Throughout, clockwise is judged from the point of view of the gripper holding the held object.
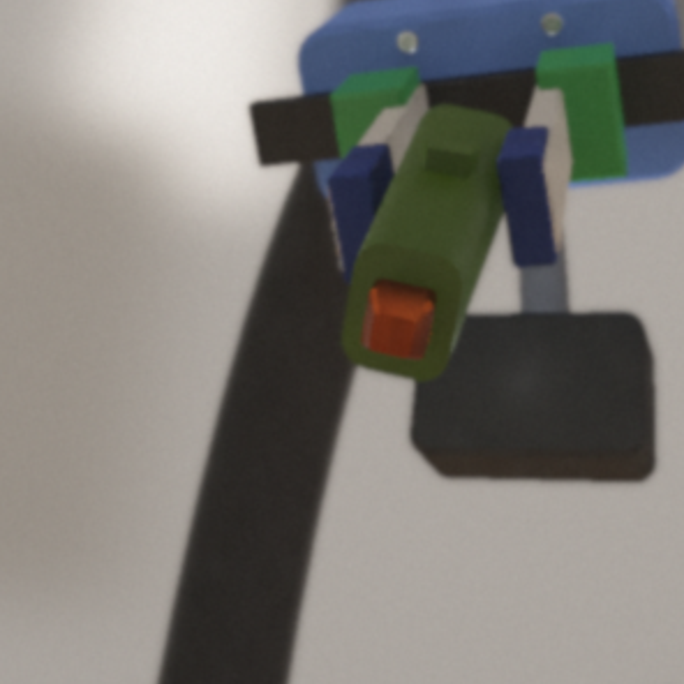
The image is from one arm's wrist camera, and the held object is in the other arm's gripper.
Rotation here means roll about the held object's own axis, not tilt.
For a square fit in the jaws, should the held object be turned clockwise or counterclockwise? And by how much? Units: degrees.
clockwise, 19°
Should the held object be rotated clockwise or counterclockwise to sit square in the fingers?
clockwise
